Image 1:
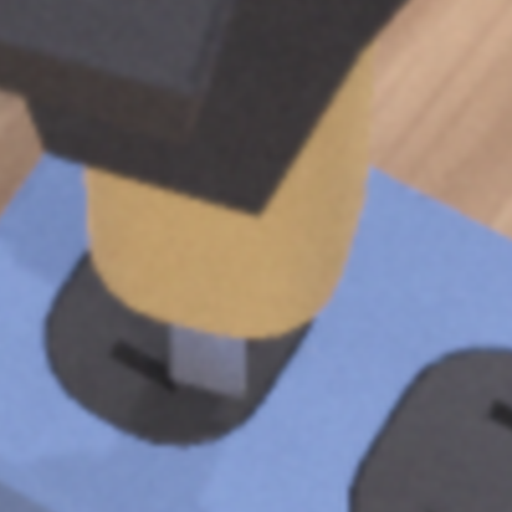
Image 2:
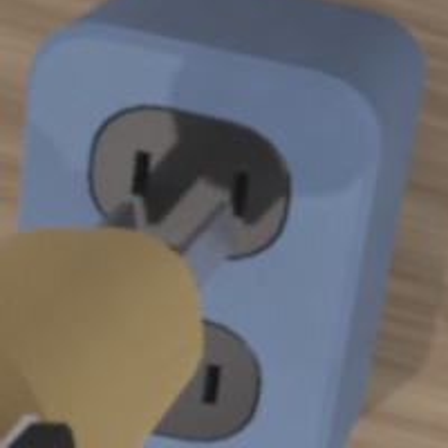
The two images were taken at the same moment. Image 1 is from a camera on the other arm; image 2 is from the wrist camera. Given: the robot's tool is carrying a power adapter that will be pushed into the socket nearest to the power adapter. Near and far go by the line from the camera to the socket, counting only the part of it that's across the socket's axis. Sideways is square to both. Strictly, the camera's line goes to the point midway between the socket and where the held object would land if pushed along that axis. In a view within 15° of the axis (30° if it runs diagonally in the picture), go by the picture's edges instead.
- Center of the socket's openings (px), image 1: [181, 312]
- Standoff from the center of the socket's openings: 2.0 mm
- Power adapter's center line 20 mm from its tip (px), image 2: [91, 315]
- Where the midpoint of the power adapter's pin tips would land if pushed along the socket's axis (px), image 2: [188, 213]
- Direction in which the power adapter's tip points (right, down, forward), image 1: [0.12, 0.61, 0.79]
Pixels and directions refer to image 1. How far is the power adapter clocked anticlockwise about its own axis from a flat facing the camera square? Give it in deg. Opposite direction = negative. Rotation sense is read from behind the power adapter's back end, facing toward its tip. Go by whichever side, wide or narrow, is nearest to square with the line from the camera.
-15
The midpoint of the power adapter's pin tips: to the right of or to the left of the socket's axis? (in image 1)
Right
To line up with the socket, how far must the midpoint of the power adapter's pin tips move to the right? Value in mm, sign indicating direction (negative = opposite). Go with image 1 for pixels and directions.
-4.2
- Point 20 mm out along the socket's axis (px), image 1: [192, 201]
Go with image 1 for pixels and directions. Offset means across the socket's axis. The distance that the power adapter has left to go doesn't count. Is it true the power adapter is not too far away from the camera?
Yes
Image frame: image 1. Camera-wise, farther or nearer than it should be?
Nearer
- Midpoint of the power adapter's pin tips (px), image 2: [181, 222]
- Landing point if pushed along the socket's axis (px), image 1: [227, 333]
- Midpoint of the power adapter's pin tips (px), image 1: [228, 322]
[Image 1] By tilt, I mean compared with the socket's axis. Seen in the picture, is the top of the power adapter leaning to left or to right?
left
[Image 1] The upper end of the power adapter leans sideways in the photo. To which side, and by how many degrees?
Left, 3°
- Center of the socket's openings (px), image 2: [189, 184]
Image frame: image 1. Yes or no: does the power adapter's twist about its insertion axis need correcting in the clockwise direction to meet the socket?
Yes
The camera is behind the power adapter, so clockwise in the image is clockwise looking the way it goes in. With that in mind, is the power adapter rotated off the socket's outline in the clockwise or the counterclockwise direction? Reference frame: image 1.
It's rotated off in the counterclockwise direction.
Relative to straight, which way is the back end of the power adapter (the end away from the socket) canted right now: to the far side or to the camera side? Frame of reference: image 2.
Camera side
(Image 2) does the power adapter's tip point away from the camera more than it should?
yes
